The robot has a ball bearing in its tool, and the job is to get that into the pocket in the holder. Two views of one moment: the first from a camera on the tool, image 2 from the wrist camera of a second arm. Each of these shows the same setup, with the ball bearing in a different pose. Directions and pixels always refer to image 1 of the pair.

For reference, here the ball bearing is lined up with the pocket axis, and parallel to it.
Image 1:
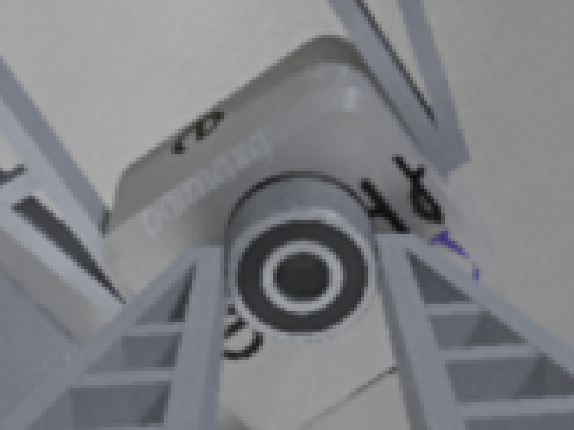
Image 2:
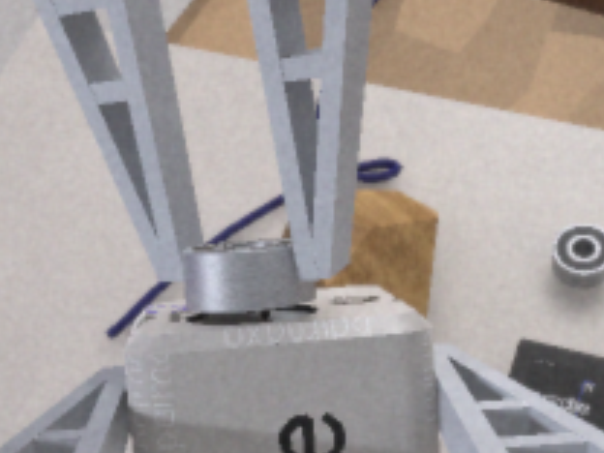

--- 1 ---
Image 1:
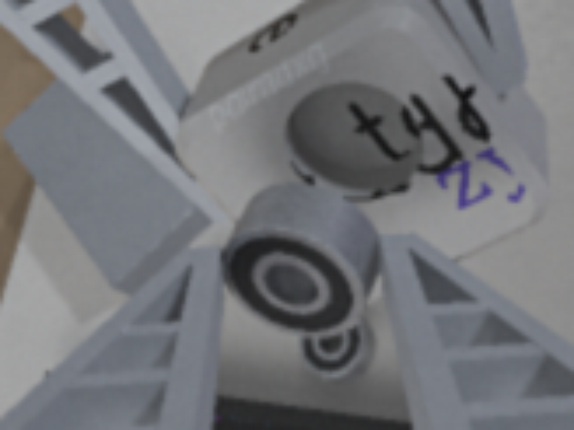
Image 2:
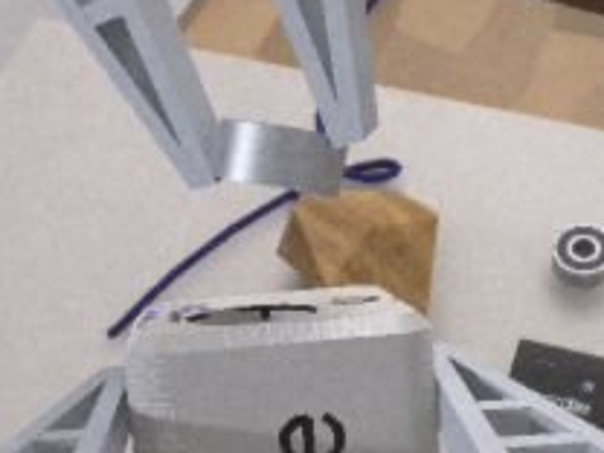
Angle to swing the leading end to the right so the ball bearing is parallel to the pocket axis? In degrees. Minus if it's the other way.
-10

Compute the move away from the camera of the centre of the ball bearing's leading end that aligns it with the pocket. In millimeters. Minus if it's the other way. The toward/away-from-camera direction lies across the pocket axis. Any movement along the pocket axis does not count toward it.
-4

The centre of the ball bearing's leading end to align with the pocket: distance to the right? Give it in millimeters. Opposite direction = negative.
2

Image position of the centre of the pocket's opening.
(353, 143)

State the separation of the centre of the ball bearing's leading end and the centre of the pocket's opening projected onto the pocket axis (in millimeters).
17

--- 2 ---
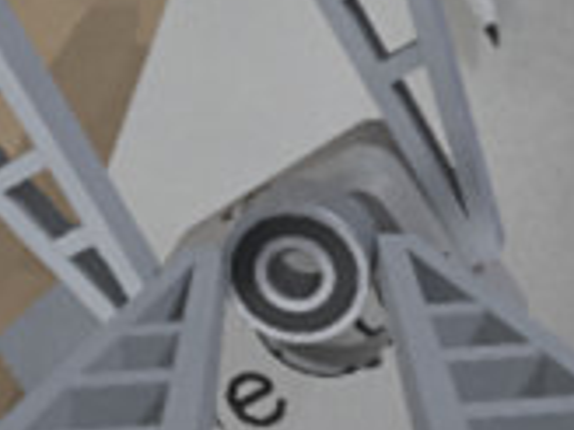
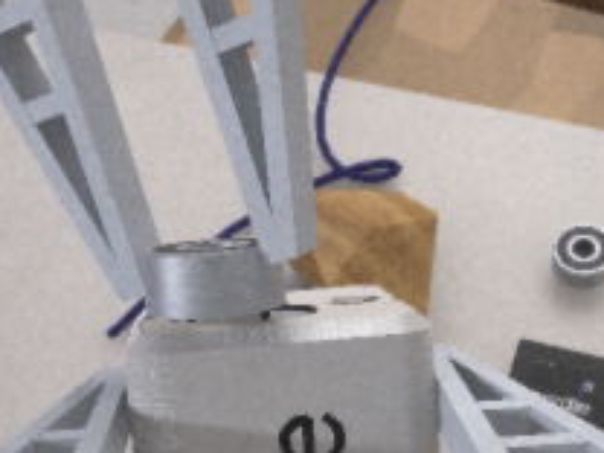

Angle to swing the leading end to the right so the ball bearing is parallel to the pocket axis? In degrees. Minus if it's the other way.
-2

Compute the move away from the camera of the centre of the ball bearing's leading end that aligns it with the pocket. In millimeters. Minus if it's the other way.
10

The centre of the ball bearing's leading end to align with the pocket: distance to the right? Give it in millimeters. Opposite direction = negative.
5

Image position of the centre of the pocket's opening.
(322, 313)

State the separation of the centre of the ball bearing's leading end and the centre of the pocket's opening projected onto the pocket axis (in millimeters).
3
